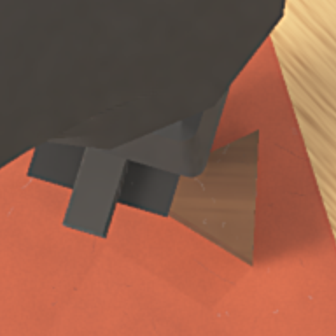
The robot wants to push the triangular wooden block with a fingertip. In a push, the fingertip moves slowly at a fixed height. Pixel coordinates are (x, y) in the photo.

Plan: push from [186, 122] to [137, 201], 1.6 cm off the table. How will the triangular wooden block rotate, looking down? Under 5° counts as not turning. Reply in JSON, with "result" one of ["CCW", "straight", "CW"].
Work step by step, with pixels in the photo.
In the photo, it goes mostly down.
The center of mass is at [216, 197].
The push's line passes left of the center of mass.
Pushing down, left of the center of mass, turns it counterclockwise.
Answer: {"result": "CCW"}
